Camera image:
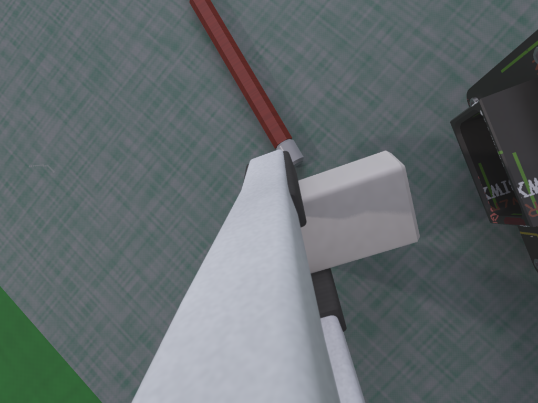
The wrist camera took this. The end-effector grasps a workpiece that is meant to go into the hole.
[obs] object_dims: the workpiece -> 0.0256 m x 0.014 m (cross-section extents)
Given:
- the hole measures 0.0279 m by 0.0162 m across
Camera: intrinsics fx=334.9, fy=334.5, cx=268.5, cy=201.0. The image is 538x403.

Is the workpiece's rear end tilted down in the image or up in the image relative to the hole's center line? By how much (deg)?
Up, 1°
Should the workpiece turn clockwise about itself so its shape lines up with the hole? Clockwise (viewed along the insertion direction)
No
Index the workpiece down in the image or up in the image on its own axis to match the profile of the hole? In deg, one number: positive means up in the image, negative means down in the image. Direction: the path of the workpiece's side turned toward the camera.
29
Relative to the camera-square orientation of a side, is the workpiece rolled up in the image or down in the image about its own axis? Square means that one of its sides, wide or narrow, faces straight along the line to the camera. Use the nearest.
Down
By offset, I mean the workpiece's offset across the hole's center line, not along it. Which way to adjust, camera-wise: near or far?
Near.
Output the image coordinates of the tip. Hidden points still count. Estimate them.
(405, 194)
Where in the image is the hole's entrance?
(485, 167)
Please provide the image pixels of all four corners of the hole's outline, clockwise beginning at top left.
(454, 126), (478, 110), (522, 218), (490, 216)
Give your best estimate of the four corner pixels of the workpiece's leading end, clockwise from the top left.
(390, 152), (404, 165), (420, 237), (405, 218)
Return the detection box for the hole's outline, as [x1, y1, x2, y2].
[454, 110, 522, 218]
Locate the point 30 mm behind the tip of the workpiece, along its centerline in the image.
(306, 226)
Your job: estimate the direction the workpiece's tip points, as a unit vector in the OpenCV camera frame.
[0.94, -0.32, -0.15]
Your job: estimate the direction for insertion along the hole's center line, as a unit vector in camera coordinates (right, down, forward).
[0.93, -0.33, -0.16]
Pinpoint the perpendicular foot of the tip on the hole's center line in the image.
(408, 193)
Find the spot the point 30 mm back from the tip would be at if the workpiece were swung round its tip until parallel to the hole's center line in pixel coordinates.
(306, 228)
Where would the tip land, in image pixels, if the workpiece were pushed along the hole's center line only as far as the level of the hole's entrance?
(477, 170)
